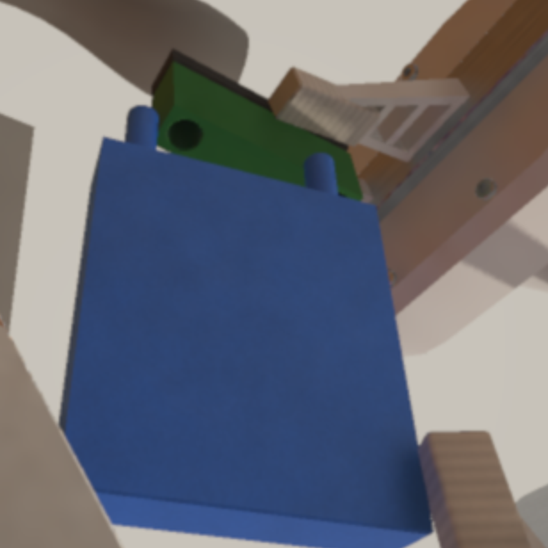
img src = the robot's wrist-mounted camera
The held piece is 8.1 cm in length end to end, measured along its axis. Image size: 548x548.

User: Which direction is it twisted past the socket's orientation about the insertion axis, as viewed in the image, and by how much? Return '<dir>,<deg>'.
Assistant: counterclockwise,12.4

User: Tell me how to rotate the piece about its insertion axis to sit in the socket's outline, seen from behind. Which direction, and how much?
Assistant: Clockwise, 12.4 degrees

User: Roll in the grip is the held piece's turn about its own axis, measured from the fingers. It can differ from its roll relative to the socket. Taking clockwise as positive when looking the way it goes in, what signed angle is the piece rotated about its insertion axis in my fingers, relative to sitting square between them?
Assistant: 16.3°

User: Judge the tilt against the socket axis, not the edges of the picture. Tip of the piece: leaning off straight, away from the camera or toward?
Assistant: Toward

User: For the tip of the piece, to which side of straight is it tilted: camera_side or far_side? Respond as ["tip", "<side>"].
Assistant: ["tip", "camera_side"]

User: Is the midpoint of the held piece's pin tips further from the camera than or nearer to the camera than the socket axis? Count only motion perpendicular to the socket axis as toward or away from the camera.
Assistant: Nearer

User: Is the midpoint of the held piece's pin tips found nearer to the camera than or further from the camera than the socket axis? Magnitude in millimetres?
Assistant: 10 mm nearer

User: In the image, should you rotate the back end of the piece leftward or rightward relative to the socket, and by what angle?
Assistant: Rightward, 4.0°

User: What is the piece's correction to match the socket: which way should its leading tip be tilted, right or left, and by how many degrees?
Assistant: Left, 4.0 degrees

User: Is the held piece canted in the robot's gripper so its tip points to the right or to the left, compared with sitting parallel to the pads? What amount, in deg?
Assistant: 2.8 degrees right
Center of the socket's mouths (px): (261, 171)
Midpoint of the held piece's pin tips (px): (233, 139)
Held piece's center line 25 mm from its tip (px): (235, 231)
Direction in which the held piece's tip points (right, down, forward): [0.02, -0.84, 0.54]
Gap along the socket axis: 1 mm
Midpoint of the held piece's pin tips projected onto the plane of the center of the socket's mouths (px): (232, 137)
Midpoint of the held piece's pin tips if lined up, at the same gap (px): (262, 174)
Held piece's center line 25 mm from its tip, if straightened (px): (243, 220)
